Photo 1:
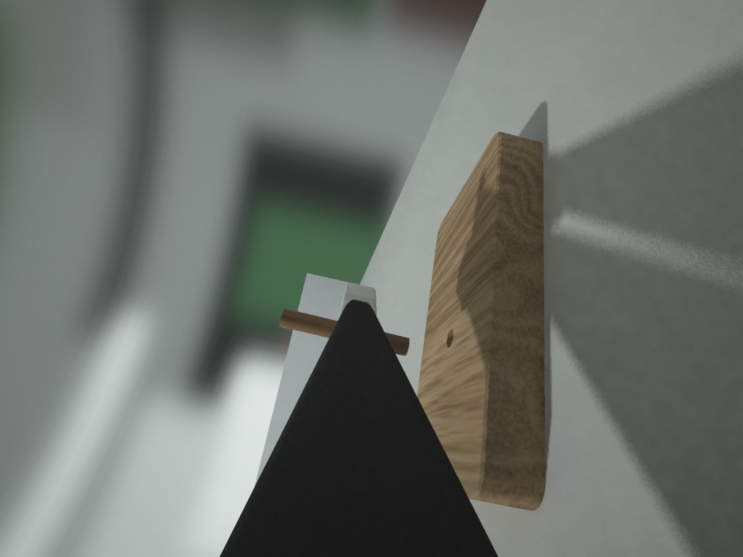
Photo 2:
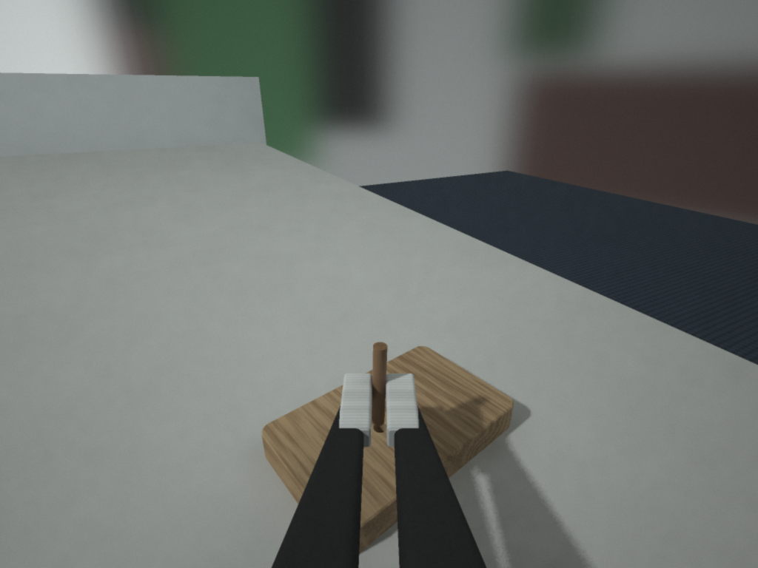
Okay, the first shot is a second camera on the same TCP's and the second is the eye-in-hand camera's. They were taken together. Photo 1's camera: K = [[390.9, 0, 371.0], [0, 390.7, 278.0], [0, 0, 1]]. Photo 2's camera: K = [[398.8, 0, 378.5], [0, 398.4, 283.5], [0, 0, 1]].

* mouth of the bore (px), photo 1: (450, 338)
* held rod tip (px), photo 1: (407, 347)
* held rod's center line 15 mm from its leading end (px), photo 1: (344, 332)
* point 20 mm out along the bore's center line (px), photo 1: (374, 321)
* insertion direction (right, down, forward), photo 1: [0.97, 0.22, 0.06]
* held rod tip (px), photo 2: (378, 421)
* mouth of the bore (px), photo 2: (380, 427)
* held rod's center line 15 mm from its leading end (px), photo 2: (379, 385)
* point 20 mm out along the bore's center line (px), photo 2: (380, 383)
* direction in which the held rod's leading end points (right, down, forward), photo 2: [-0.02, 0.90, 0.43]
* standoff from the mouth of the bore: 12.1 mm
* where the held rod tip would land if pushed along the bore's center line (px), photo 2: (378, 447)
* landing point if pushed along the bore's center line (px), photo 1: (456, 357)
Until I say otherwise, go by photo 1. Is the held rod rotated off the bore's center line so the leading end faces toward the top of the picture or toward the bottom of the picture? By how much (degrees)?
1° down
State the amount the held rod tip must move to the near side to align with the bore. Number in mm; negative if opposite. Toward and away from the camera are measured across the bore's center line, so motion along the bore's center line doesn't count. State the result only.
-8.2
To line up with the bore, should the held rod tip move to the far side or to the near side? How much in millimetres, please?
8.2 mm to the far side
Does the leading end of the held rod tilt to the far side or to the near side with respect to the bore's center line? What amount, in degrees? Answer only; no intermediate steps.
1° to the far side
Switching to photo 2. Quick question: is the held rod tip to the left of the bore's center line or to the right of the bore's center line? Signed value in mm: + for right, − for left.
-0.8
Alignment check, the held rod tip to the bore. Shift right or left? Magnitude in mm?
0.8 mm right
